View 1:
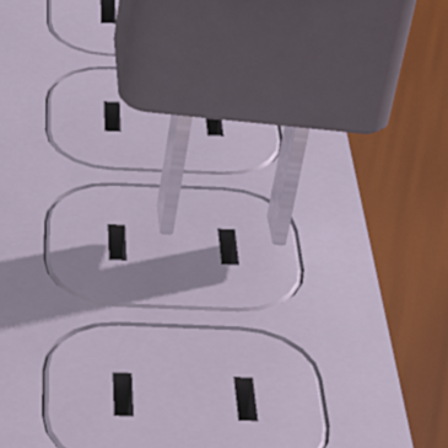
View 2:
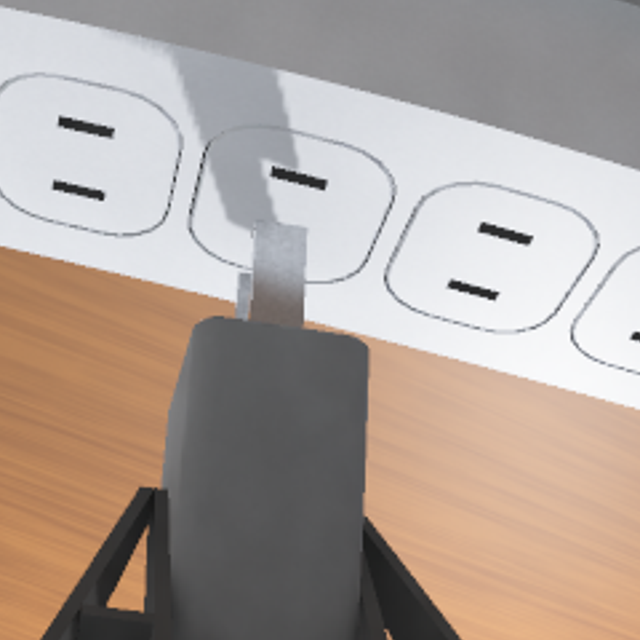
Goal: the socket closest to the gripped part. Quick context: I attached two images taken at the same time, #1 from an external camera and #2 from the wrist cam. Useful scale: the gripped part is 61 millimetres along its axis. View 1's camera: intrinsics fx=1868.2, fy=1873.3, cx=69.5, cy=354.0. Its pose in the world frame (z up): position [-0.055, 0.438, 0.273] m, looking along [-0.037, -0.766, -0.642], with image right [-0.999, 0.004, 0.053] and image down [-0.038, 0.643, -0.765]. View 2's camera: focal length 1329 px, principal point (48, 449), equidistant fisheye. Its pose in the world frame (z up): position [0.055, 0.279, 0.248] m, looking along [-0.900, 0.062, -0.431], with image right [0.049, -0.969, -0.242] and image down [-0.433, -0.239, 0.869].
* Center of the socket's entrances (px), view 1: (172, 244)
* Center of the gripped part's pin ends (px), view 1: (220, 227)
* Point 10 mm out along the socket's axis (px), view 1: (180, 171)
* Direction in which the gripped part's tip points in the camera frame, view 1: [-0.12, 0.83, 0.54]
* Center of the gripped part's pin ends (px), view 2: (271, 251)
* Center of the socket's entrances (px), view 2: (288, 209)
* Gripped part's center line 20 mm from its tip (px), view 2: (262, 395)
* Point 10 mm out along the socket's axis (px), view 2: (276, 274)
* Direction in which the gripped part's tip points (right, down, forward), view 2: [0.13, -0.92, 0.38]
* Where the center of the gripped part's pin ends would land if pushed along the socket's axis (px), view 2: (275, 231)
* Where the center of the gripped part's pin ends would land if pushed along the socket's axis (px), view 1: (217, 249)
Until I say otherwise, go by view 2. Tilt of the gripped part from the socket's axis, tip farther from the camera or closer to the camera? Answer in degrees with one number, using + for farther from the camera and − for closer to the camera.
-4
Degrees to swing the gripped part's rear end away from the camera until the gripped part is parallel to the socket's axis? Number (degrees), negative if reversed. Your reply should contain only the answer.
-4
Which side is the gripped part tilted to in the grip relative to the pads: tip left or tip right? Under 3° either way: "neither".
neither
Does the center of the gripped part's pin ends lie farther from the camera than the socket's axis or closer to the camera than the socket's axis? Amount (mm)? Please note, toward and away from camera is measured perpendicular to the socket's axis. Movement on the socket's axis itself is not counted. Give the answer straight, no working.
5.0 mm farther
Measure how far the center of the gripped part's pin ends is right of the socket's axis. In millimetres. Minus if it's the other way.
-1.1
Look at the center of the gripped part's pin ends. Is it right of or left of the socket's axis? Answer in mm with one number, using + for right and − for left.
-1.1
